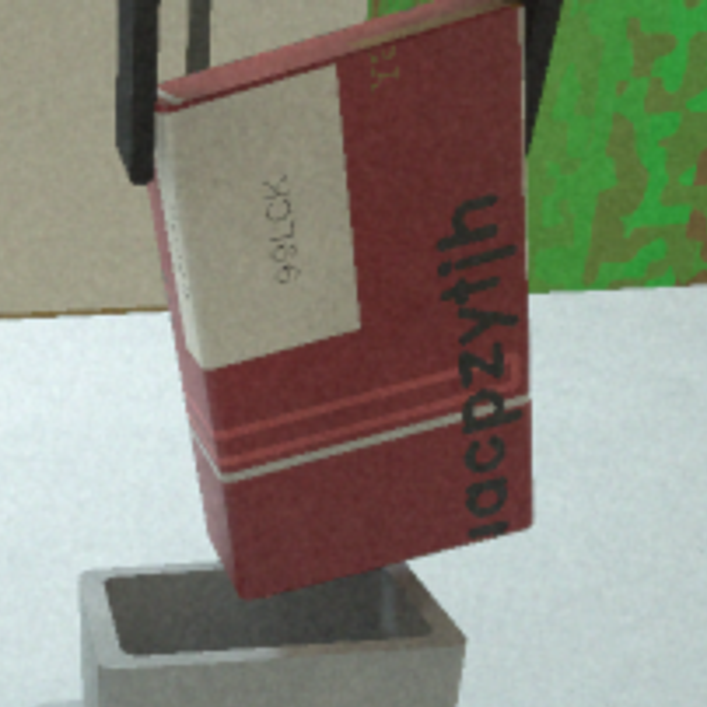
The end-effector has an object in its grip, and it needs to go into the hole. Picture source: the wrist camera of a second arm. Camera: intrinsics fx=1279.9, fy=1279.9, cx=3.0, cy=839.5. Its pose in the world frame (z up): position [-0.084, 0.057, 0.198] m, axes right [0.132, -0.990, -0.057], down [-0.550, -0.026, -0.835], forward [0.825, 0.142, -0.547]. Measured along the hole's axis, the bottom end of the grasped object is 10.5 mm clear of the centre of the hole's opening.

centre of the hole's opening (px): x=259, y=604
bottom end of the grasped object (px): x=360, y=532
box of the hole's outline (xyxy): [101, 558, 438, 657]
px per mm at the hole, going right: 5.1
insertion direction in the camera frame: [0.06, 0.83, 0.55]
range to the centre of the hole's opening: 26.4 cm
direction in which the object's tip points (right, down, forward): [0.25, 0.80, 0.55]
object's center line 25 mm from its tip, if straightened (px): x=373, y=404
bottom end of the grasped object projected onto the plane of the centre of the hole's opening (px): x=355, y=581
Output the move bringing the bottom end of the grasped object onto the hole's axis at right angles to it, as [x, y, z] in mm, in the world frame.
[-11.7, 19.8, 0.0]
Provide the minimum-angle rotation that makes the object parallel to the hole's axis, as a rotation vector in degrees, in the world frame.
[11, 3, 0]
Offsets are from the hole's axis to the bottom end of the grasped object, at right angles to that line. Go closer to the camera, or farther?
Closer.
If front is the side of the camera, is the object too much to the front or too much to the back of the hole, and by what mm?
Too much to the back, 14 mm.
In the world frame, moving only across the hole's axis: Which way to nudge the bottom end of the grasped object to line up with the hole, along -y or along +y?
+y
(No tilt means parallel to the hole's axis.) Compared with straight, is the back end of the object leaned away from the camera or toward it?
Toward the camera
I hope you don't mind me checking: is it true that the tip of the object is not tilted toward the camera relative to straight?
Yes
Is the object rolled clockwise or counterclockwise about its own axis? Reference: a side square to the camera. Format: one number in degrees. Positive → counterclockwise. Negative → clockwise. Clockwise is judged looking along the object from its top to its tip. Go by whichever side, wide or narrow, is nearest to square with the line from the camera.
14
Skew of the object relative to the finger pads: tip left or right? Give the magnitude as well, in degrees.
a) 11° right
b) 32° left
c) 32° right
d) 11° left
a
